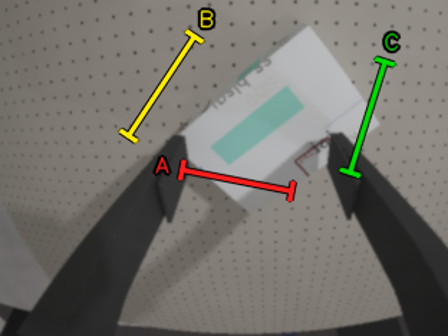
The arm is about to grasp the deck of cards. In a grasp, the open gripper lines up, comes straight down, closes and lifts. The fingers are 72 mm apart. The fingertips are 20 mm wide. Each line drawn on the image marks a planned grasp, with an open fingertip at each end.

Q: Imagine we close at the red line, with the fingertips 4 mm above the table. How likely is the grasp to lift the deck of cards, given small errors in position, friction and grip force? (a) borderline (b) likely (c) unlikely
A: c
